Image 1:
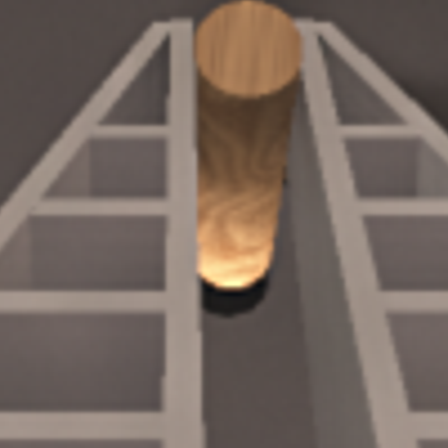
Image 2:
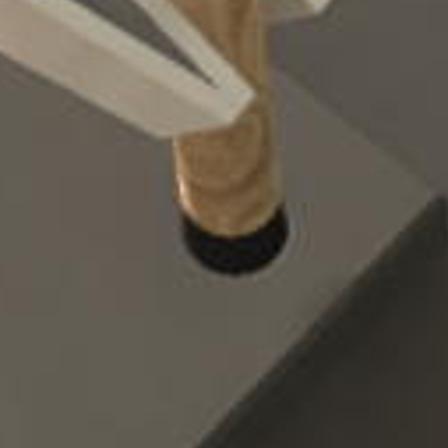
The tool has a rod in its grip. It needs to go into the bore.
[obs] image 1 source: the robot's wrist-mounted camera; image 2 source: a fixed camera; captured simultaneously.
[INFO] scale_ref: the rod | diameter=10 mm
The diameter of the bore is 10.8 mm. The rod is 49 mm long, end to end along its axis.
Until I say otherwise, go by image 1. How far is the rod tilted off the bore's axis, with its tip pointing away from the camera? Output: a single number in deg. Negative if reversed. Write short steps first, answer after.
If it were straight, the rod would be seen about 22° from end-on
It's seen about 22° from end-on
Its back end leans 22 - 22 = 0°
So: 0

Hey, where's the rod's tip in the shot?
[231, 248]

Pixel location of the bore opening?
[227, 274]

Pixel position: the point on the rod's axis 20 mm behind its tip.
[237, 180]

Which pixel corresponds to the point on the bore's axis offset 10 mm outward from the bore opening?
[229, 245]

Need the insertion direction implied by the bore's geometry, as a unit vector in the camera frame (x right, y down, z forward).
[0.00, 0.44, 0.90]

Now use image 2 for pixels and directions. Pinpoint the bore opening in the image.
[236, 226]

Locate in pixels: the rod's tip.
[230, 190]

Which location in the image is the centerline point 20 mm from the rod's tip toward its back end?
[218, 96]

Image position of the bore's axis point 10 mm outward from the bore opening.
[230, 182]

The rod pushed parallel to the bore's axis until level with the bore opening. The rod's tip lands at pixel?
[236, 229]

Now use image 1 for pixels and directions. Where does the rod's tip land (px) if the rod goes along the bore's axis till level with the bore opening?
[228, 273]
